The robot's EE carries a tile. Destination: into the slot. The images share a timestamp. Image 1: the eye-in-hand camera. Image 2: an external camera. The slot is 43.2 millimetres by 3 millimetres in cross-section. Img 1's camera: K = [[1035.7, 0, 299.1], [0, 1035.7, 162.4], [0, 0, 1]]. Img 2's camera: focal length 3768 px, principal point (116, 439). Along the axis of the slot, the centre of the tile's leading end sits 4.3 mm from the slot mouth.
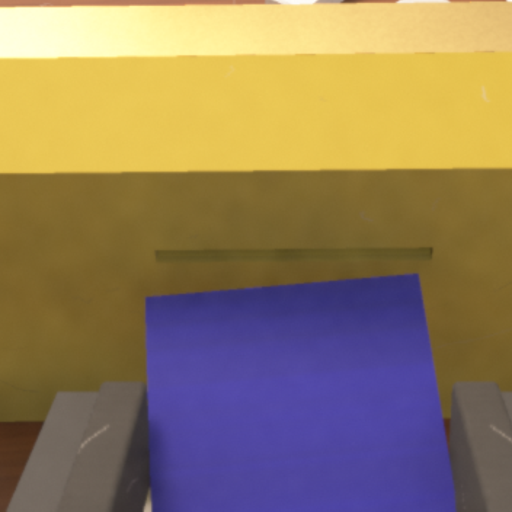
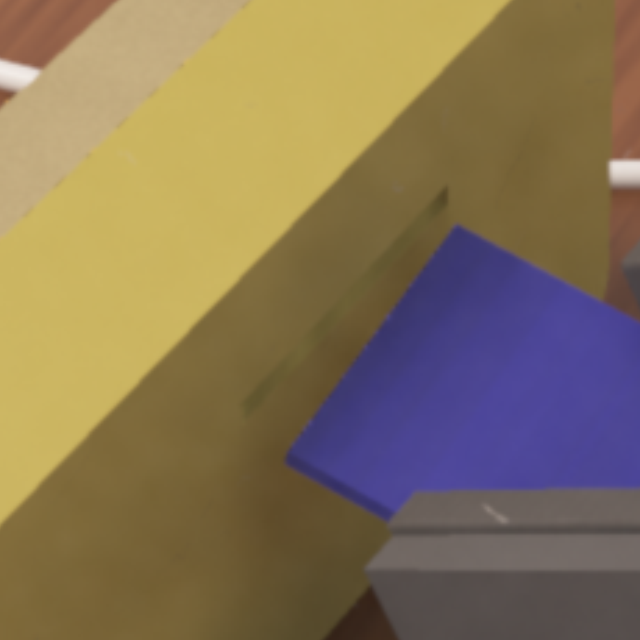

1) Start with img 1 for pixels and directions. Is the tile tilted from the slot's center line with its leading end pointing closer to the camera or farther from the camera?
Closer
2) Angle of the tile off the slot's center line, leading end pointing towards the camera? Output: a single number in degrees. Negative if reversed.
16
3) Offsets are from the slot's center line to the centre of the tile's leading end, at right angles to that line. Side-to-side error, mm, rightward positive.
-2 mm
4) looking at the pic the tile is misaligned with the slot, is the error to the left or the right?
to the left
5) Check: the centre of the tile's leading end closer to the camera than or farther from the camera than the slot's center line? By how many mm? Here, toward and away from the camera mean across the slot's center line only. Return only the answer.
Farther, 3 mm
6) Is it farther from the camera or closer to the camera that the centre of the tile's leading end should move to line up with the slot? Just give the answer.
Closer
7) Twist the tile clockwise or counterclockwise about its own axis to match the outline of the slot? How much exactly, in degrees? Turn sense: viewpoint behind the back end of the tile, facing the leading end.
Counterclockwise, 1 deg
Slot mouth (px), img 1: (293, 255)
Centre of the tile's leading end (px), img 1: (282, 287)
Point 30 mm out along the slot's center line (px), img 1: (292, 426)
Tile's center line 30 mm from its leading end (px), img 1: (302, 485)
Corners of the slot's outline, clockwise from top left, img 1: (154, 250), (433, 247), (431, 259), (156, 262)
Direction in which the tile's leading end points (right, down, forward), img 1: [-0.10, -0.87, 0.48]
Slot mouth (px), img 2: (347, 301)
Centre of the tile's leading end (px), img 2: (372, 339)
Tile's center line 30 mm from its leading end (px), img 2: (605, 468)
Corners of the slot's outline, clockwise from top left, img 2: (447, 184), (447, 204), (242, 424), (241, 403)
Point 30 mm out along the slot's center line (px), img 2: (578, 393)
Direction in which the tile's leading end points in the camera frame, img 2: [-0.85, -0.48, 0.19]
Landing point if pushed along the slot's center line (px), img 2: (340, 326)
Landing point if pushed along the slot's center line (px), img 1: (283, 265)
